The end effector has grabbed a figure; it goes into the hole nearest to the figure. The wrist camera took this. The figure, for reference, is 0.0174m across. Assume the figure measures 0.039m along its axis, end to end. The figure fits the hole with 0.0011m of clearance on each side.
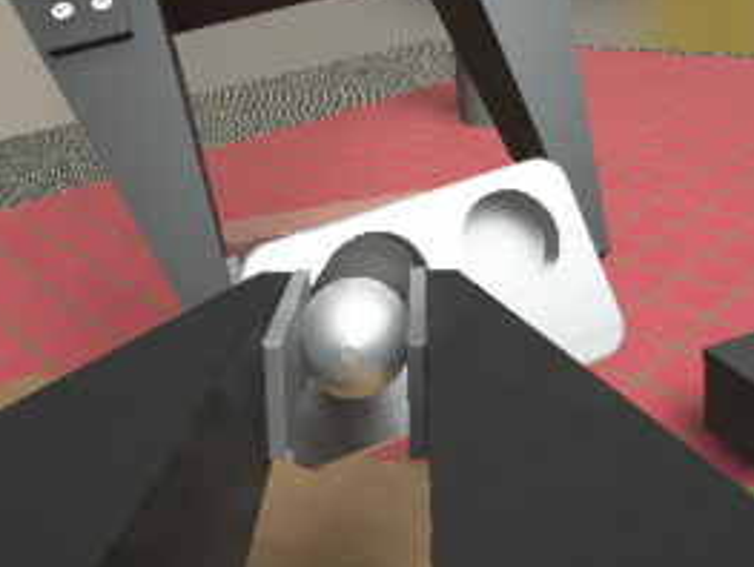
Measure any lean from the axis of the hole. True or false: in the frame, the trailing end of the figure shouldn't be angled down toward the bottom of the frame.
True
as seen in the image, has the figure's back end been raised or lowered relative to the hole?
it's been lowered.
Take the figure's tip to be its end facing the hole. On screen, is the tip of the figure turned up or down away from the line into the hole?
up
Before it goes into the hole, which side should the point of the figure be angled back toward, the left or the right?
It should be angled back toward the left.
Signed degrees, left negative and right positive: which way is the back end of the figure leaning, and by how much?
-9°
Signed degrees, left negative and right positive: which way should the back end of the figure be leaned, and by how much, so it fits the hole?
+9°
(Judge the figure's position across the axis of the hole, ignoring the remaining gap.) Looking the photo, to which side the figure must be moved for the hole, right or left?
Right
